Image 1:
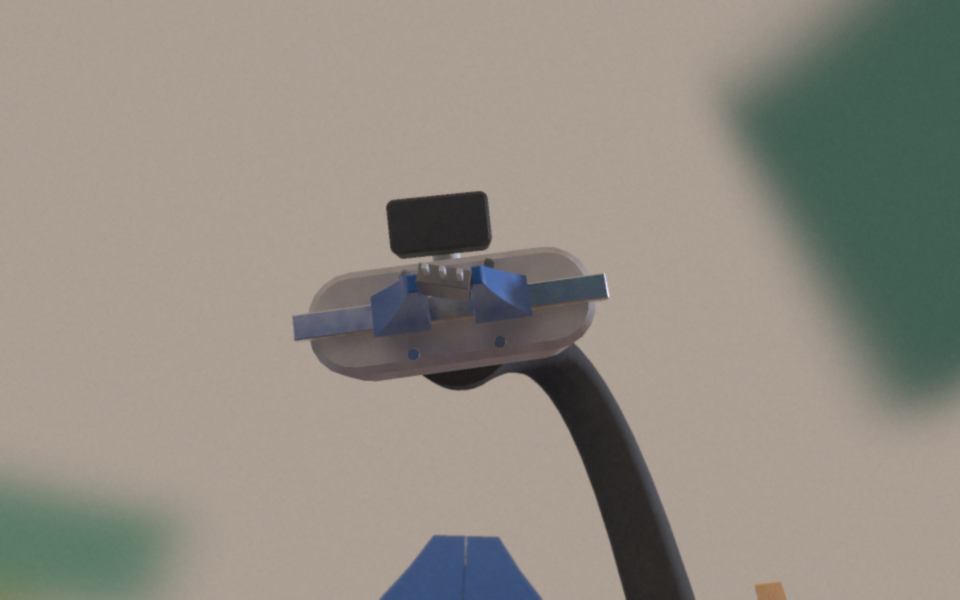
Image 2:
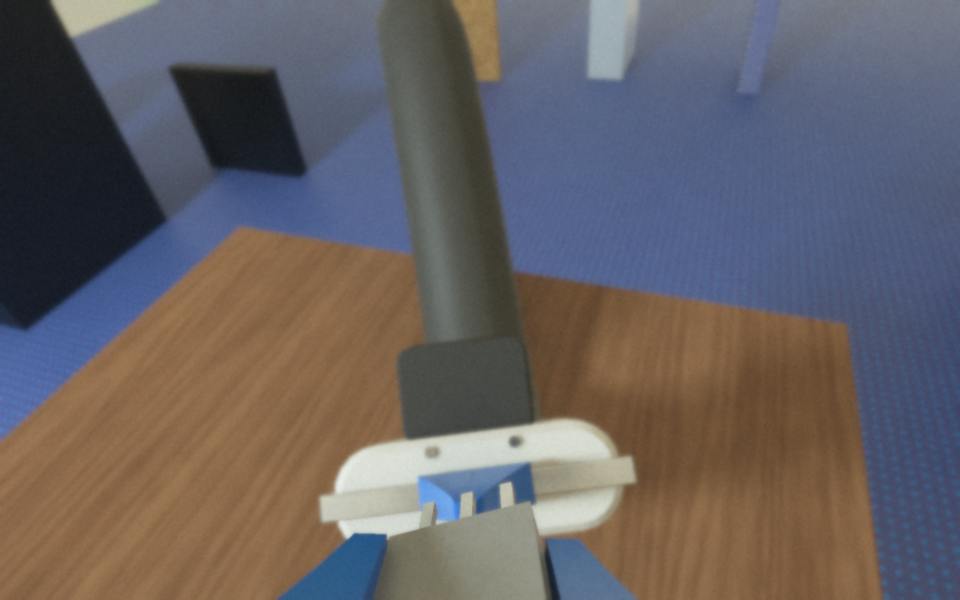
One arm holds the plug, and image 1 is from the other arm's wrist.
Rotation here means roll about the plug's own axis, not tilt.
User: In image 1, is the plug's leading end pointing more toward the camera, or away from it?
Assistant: Toward
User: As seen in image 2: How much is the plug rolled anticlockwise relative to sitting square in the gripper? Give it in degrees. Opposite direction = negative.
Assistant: 17
